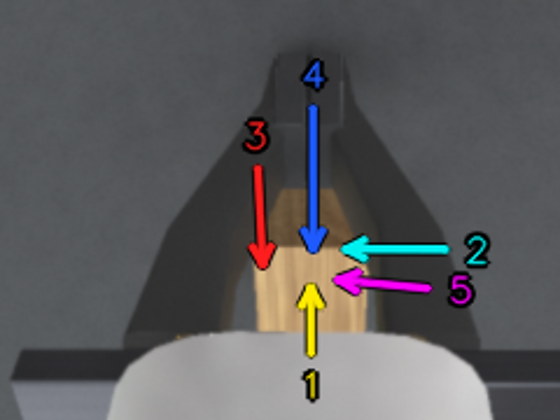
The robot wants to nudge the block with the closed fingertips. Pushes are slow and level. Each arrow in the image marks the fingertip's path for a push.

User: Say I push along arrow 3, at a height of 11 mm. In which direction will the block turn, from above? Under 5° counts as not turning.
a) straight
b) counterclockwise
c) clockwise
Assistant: b
